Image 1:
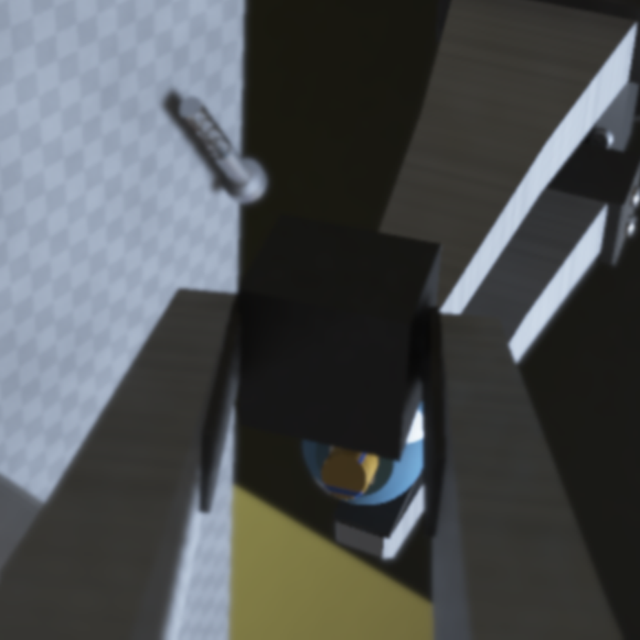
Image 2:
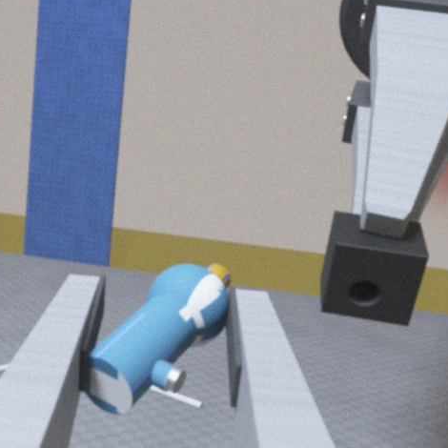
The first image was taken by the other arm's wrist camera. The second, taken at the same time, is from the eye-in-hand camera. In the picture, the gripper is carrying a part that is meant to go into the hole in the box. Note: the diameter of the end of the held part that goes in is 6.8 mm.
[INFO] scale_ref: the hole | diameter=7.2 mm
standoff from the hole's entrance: 4 mm
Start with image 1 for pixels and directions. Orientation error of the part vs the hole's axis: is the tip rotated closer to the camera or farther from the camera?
closer
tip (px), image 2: [218, 276]
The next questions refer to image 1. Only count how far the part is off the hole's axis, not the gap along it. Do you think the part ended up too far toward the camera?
No
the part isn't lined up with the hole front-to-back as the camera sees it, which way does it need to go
forward, toward the camera
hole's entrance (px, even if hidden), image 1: [338, 300]
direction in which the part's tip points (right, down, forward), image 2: [0.58, -0.41, 0.71]
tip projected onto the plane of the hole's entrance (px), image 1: [336, 496]
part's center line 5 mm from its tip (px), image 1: [351, 463]
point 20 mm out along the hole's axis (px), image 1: [378, 214]
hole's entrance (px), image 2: [364, 293]
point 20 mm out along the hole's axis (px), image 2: [369, 346]
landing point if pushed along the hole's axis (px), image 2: [220, 267]
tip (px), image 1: [344, 477]
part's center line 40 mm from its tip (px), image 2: [120, 370]
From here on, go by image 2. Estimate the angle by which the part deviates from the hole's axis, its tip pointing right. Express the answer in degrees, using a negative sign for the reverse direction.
22
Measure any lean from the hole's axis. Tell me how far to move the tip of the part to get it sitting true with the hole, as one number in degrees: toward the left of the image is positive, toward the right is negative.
22°
